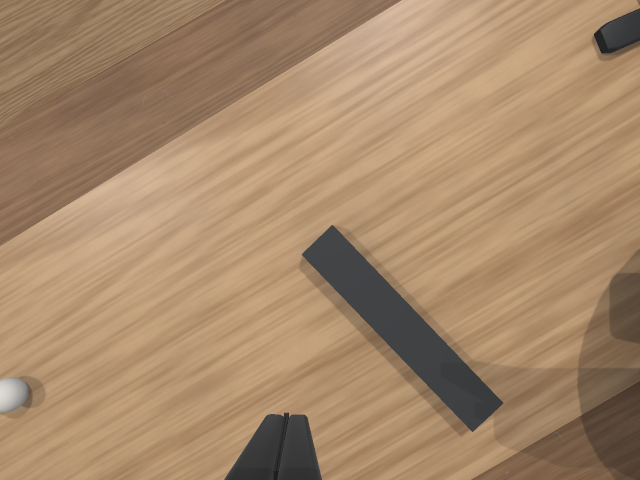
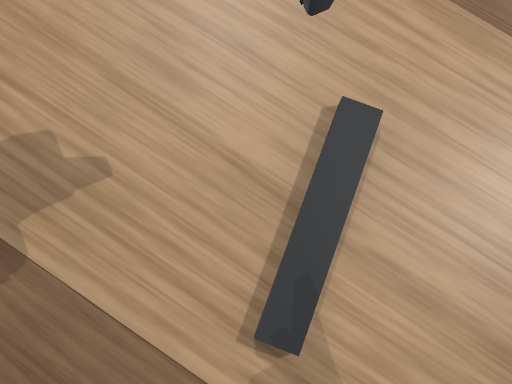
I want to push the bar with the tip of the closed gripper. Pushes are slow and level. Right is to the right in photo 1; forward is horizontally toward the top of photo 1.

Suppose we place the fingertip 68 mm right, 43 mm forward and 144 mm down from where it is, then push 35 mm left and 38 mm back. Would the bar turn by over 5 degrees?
Yes
